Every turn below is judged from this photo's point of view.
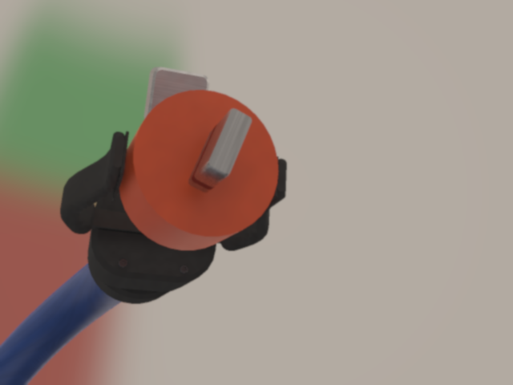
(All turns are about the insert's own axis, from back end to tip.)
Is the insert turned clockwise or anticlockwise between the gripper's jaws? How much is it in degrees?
clockwise, 18.2 degrees
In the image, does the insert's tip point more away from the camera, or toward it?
toward
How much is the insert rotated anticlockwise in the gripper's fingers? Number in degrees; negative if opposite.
-18.2
